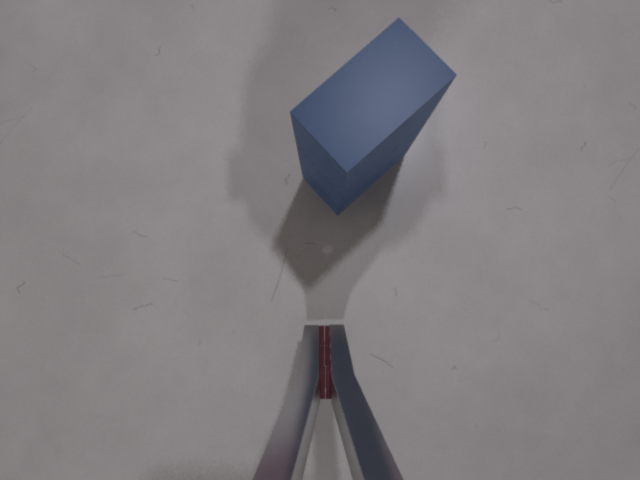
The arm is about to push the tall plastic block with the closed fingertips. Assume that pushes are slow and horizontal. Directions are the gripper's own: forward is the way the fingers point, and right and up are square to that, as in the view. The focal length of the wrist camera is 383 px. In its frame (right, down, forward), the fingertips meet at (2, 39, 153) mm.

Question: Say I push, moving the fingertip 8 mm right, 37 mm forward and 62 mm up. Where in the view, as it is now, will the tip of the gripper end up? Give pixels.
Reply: (339, 162)

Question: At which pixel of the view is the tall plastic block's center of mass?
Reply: (361, 138)

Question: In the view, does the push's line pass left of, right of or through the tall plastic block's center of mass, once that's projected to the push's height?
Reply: Left of it

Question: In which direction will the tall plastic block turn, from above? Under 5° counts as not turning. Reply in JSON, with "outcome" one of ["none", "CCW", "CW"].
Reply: {"outcome": "CW"}
